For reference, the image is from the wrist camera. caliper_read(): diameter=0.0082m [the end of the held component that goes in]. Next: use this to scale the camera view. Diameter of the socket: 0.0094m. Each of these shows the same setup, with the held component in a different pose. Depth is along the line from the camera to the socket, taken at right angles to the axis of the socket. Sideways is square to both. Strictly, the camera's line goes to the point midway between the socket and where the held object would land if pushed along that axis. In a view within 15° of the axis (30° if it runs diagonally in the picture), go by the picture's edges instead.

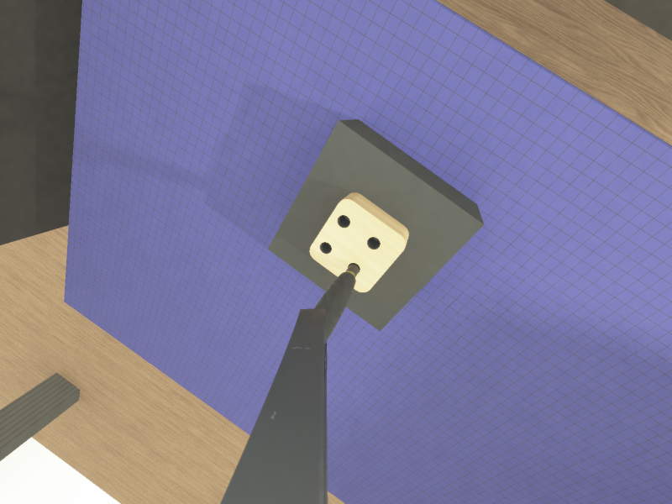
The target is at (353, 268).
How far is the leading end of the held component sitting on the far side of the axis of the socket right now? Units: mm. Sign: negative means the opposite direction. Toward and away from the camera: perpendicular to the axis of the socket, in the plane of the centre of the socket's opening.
0.2
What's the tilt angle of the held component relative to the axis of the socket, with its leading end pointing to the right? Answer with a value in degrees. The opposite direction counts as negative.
0.1

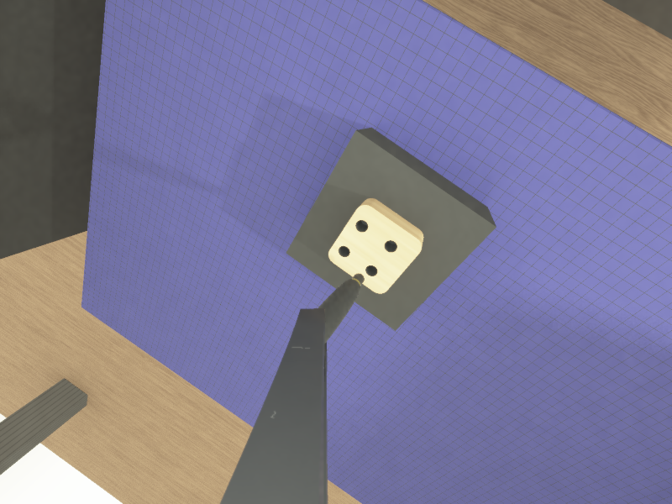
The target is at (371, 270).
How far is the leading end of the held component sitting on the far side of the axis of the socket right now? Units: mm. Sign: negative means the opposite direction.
2.4
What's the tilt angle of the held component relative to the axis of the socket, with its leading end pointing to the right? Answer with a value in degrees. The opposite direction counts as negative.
5.0

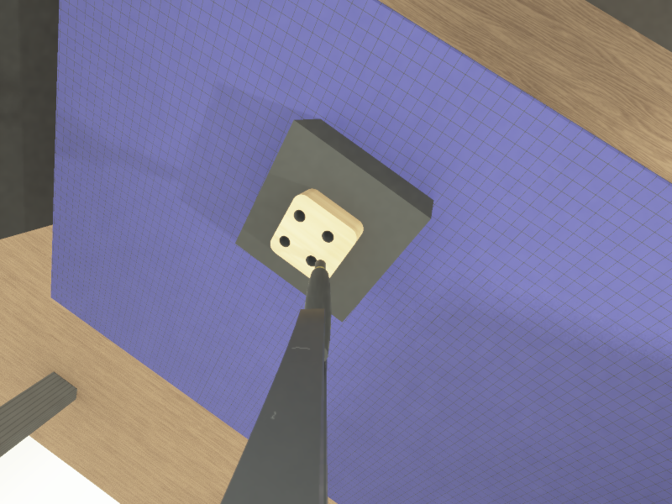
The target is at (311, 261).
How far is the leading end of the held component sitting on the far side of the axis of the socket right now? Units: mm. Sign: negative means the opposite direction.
-7.5
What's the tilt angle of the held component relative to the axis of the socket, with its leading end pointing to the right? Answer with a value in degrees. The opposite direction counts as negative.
-15.8

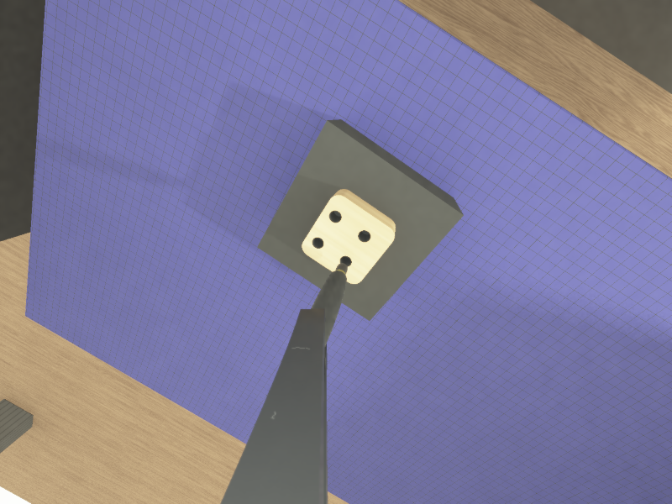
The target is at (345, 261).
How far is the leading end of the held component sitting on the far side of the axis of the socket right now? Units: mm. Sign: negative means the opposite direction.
0.2
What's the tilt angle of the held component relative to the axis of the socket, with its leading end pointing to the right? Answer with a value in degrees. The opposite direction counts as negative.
-0.2

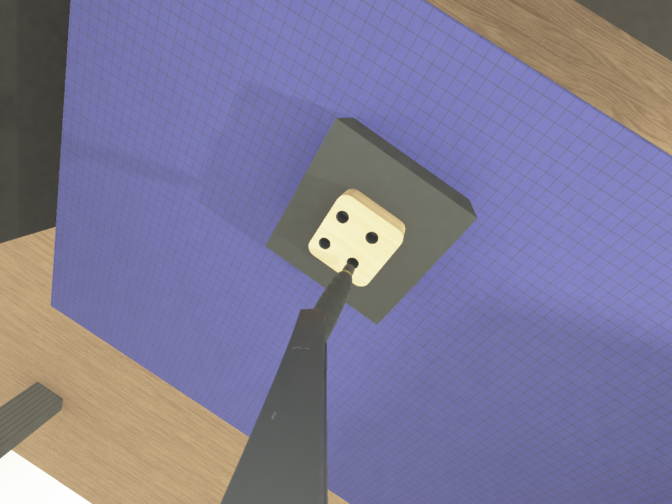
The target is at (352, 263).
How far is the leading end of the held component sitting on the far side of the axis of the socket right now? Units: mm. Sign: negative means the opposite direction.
1.6
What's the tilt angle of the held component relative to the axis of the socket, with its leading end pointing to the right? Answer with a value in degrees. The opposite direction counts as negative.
0.0

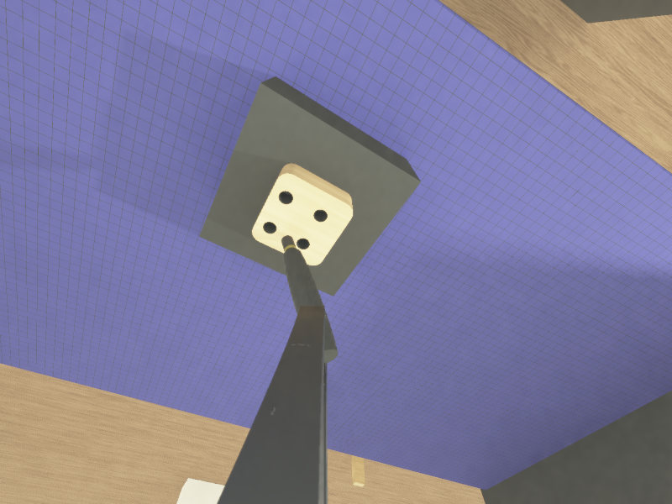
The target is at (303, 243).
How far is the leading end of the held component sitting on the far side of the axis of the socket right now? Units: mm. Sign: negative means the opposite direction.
-2.8
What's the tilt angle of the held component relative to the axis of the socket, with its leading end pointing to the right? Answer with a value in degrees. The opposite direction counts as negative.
-20.2

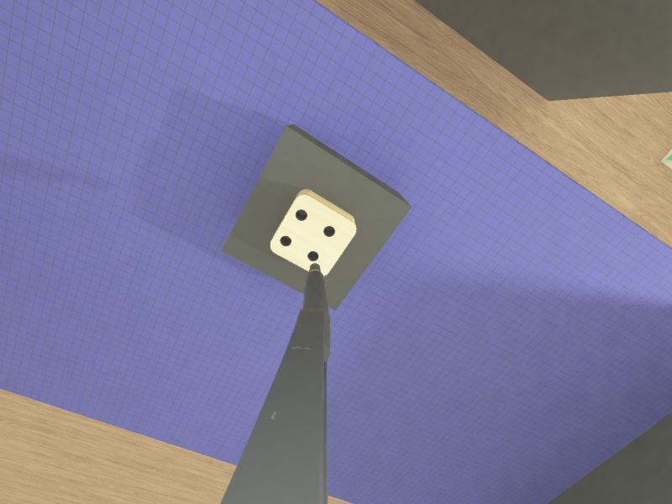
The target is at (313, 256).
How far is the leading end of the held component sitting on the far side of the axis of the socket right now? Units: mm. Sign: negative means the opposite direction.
-3.4
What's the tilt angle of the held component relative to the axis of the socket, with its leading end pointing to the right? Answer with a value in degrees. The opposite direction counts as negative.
-3.2

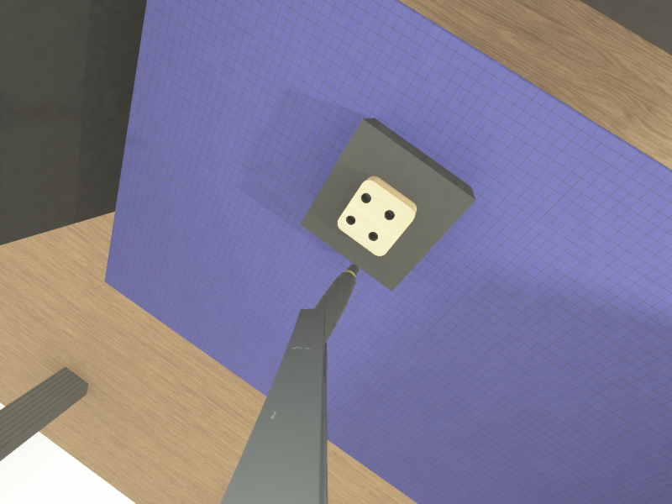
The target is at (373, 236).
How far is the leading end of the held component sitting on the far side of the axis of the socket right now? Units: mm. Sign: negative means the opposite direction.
0.0
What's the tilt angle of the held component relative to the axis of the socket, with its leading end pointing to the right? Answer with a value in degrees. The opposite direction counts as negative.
0.0
